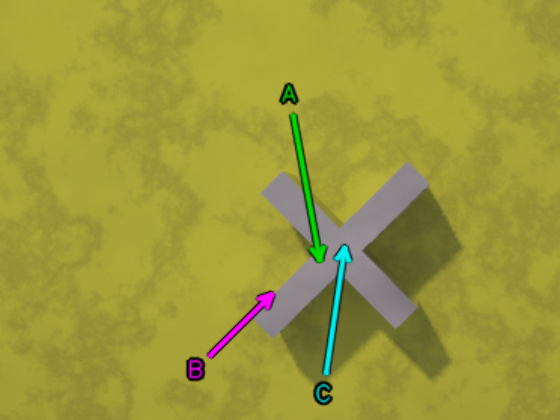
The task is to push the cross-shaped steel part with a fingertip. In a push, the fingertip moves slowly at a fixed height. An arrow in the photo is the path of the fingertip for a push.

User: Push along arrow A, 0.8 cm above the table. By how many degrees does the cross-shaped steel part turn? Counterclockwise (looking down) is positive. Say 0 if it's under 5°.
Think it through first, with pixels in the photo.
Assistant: The push goes from [293, 115] to [319, 260].
In the photo, it goes mostly down.
The center of mass is at [343, 248].
The push's line passes left of the center of mass.
Pushing down, left of the center of mass, turns it counterclockwise.
Answer: 40
